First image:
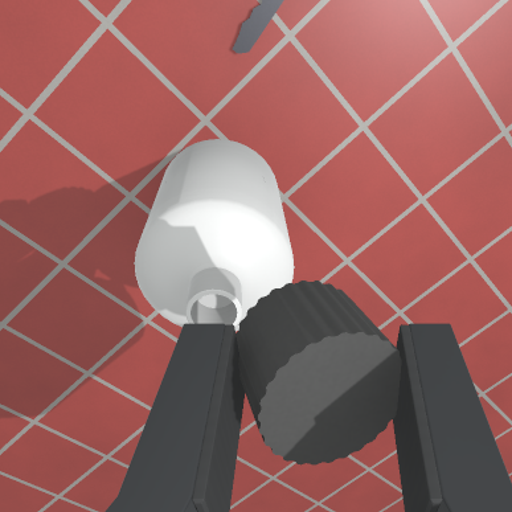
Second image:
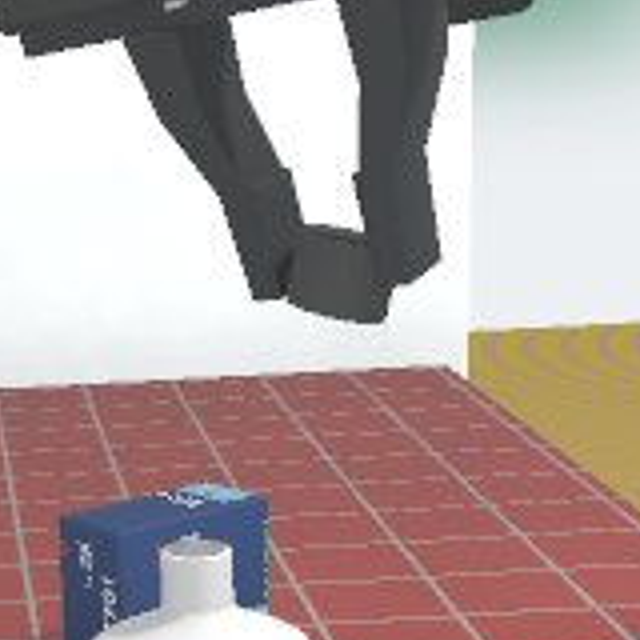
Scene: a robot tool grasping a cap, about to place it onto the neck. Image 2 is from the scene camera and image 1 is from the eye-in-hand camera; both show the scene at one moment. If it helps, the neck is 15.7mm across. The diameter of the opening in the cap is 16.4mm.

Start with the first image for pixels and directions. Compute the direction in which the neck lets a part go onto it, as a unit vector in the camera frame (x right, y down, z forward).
[-0.15, -0.51, 0.85]
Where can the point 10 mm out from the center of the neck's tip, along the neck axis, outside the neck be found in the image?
(212, 335)
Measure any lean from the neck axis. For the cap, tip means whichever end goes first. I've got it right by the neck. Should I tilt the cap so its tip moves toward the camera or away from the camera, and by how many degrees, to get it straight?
Tip toward the camera, 6°
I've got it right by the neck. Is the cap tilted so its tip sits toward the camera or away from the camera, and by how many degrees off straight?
Tip away from the camera, 6°
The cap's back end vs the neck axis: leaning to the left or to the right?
Right
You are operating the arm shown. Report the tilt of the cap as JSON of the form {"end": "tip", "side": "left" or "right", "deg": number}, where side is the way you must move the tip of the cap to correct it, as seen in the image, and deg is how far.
{"end": "tip", "side": "right", "deg": 12}
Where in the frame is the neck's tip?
(214, 313)
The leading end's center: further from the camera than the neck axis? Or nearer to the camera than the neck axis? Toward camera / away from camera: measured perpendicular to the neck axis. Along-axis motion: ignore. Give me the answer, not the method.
Nearer
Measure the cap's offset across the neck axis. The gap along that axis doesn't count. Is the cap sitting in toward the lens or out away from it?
in
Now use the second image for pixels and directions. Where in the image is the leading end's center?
(335, 309)
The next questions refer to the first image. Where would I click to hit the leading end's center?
(299, 340)
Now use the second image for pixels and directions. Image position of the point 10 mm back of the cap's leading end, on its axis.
(345, 264)
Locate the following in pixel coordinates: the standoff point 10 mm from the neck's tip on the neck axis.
(195, 505)
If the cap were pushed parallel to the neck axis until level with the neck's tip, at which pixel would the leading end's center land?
(336, 530)
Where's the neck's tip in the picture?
(196, 549)
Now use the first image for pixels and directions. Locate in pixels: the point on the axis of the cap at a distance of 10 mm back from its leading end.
(320, 375)
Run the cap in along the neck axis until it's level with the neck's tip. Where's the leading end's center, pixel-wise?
(276, 218)
